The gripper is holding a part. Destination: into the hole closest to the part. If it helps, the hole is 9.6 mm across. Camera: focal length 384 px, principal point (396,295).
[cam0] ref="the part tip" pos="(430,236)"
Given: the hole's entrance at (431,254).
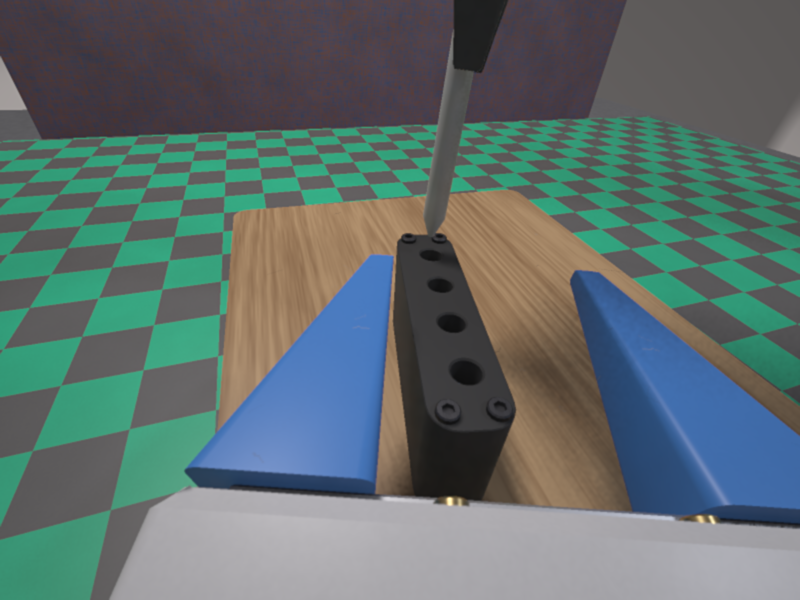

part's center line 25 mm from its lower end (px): (441,174)
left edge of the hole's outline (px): (420,253)
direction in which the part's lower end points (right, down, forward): [-0.12, 0.86, 0.50]
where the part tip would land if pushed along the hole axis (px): (428,253)
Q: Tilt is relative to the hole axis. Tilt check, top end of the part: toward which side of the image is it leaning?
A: Right
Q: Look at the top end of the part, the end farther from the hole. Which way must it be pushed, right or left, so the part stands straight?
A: Left
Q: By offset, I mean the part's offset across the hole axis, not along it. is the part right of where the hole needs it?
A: no
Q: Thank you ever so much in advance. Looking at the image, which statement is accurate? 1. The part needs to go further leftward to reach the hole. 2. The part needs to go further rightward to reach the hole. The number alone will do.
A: 2
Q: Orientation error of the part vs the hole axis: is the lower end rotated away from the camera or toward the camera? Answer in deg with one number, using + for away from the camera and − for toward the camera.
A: -8
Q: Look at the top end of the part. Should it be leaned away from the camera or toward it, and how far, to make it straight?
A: Toward the camera, 8 degrees
